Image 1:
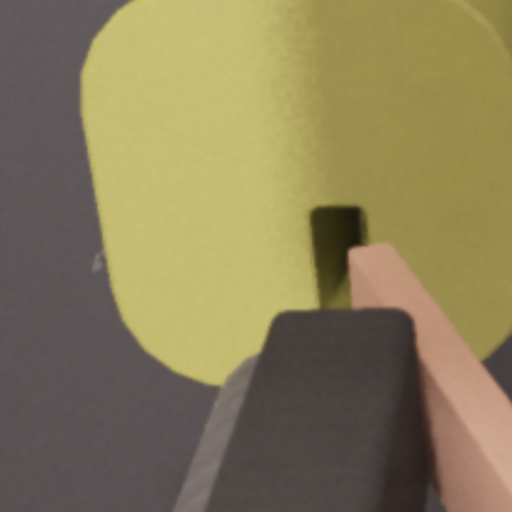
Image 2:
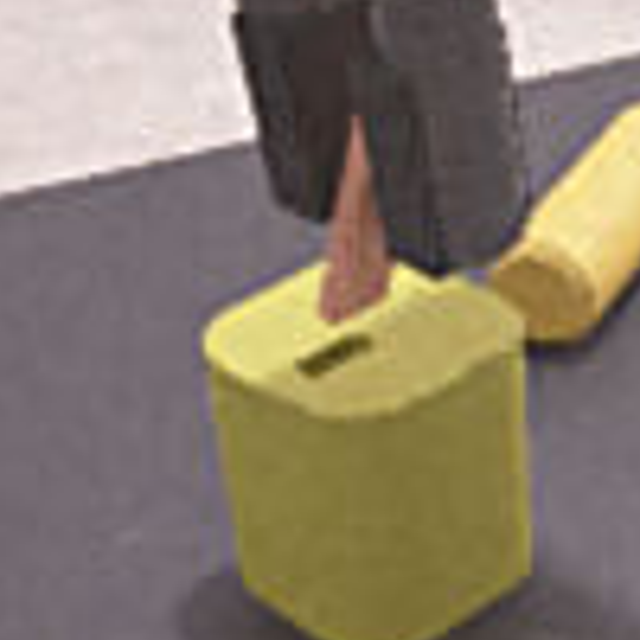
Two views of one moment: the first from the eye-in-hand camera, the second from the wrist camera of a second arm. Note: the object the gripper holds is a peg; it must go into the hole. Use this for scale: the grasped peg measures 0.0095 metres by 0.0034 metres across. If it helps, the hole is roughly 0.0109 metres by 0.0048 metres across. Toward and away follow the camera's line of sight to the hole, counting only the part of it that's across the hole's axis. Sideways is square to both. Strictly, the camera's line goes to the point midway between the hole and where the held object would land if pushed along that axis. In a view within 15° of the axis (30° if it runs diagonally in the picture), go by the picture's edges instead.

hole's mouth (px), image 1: [342, 267]
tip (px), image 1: [374, 300]
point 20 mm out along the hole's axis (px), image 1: [297, 383]
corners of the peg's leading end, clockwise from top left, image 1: [348, 249], [391, 241], [399, 350], [356, 359]
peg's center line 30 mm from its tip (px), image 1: [504, 498]
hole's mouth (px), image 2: [333, 353]
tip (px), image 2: [351, 305]
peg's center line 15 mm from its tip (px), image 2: [371, 219]
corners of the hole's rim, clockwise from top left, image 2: [290, 364], [352, 330], [377, 342], [314, 377]
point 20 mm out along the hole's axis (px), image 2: [317, 213]
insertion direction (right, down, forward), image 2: [0.06, 0.78, 0.62]
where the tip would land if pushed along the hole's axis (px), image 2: [357, 361]
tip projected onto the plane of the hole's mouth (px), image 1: [387, 258]

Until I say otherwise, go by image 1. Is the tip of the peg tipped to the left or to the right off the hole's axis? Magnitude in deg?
left, 21°

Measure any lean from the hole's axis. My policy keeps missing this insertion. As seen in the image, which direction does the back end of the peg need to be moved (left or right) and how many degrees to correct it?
Left, 21 degrees

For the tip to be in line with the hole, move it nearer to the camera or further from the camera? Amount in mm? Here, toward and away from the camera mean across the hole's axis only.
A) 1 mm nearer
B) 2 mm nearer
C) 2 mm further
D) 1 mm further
C

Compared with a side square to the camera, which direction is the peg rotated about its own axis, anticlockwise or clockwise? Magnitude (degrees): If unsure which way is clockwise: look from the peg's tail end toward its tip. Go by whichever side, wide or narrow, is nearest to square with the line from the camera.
clockwise, 26°
